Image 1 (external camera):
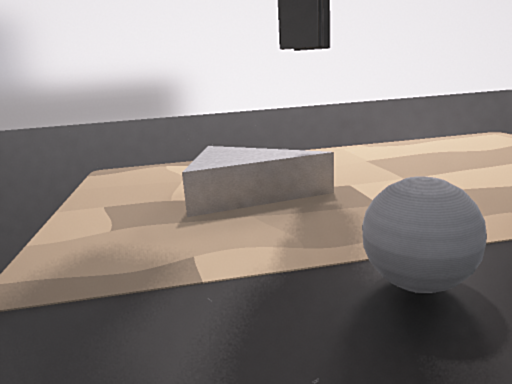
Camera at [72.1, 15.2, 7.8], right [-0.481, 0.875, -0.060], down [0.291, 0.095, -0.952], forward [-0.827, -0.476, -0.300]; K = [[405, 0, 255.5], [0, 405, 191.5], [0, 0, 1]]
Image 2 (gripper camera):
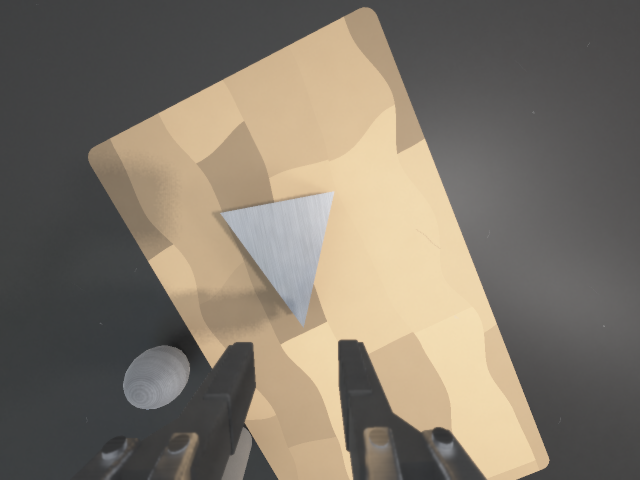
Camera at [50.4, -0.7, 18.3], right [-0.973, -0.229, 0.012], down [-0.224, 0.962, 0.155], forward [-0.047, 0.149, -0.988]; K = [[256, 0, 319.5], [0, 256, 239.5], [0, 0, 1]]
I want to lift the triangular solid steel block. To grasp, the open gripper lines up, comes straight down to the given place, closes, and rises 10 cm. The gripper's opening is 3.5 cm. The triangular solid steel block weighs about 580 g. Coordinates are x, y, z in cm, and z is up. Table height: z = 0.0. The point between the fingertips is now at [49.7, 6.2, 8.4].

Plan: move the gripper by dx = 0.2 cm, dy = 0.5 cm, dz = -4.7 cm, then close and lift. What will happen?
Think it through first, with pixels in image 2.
Open fingertips: [268, 322] and [326, 321]
Their height above the table: 3.7 cm
Way in: clear.
Between the pads: nothing. They close 1.1 cm short of it.
Answer: The fingers miss it, and close on air.

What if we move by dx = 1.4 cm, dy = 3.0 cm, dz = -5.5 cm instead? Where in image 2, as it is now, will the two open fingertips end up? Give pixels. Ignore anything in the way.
[245, 347] and [299, 346]

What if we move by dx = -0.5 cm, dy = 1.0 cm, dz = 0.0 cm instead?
[262, 387] and [344, 385]

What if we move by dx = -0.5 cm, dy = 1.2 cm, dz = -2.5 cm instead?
[271, 357] and [338, 355]
